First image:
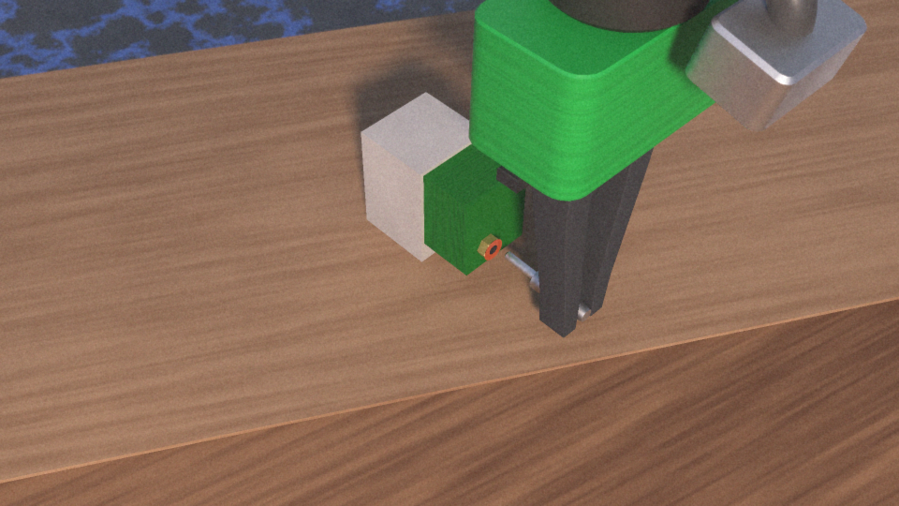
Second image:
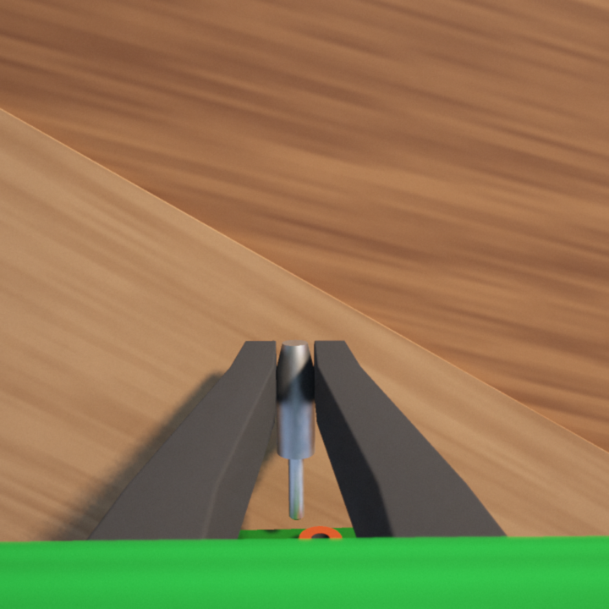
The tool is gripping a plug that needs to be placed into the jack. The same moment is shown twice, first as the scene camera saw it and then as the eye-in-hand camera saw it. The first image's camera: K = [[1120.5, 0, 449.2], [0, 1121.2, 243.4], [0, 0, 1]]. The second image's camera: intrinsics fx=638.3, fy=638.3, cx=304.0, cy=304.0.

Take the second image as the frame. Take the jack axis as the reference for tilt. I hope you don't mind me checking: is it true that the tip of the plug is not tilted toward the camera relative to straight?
No
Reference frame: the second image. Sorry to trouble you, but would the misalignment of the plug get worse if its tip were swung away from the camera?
No
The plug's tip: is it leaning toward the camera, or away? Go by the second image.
toward
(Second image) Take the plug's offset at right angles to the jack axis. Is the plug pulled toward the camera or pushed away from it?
pushed
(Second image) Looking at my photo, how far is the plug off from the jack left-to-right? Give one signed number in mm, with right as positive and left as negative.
-6.1 mm
